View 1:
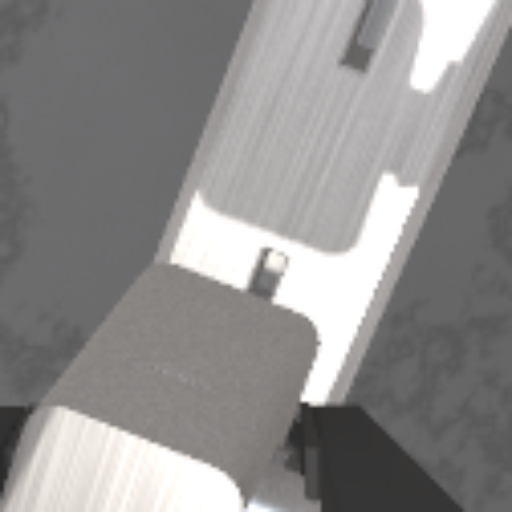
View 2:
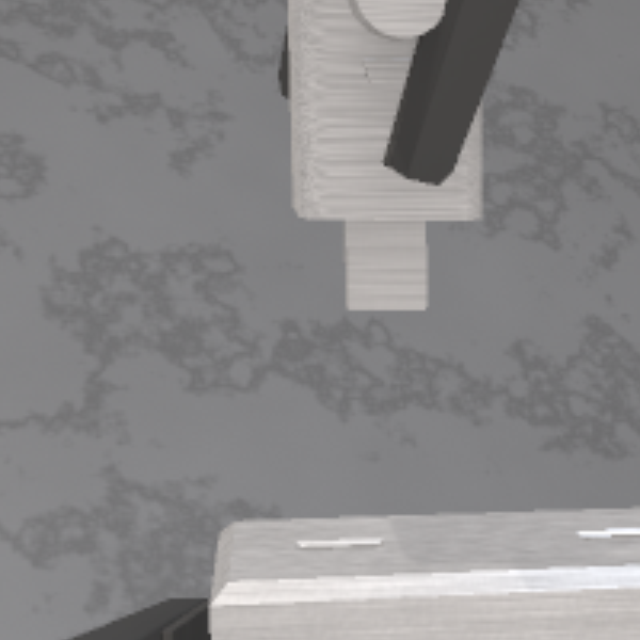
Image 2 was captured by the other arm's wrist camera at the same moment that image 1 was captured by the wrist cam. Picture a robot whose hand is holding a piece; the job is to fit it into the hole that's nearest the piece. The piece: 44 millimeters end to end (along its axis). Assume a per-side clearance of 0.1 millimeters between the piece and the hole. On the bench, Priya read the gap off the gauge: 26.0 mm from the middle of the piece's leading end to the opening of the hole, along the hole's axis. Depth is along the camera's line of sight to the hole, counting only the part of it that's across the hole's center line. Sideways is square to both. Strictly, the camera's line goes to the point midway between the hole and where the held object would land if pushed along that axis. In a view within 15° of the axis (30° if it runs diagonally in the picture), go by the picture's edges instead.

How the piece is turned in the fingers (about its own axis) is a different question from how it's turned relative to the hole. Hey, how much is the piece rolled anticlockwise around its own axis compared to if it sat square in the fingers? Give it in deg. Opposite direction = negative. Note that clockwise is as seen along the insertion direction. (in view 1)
-19
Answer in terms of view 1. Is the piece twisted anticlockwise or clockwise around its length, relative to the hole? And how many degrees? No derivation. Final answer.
anticlockwise, 3 degrees
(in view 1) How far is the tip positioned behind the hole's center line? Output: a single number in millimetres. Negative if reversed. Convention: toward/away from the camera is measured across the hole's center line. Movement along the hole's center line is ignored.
-5.2
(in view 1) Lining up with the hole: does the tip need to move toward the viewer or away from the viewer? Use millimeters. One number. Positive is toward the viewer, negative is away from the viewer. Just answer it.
-5.2
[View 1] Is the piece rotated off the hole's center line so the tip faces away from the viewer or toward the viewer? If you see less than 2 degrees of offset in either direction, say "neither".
neither
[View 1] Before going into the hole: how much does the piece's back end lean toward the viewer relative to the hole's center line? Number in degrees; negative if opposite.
0
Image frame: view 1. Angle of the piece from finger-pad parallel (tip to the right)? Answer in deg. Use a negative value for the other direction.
12
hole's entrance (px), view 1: (261, 287)
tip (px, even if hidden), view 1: (231, 333)
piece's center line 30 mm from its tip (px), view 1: (154, 460)
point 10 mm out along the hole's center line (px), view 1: (243, 318)
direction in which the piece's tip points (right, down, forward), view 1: [0.24, -0.32, 0.91]
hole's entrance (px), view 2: (340, 544)
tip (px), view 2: (386, 308)
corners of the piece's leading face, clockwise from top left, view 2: (347, 307), (421, 307), (424, 310), (349, 310)
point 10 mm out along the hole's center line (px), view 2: (338, 455)
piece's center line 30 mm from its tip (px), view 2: (382, 14)
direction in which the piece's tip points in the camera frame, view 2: [-0.03, 0.97, 0.24]
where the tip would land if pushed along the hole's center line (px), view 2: (388, 544)
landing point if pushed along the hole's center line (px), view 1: (282, 248)
